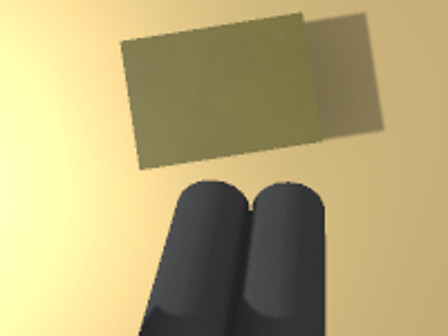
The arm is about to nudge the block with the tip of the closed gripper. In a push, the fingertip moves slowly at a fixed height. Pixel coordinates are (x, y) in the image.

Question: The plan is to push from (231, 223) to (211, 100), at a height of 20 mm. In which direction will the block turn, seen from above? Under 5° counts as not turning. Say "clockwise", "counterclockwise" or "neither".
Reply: clockwise
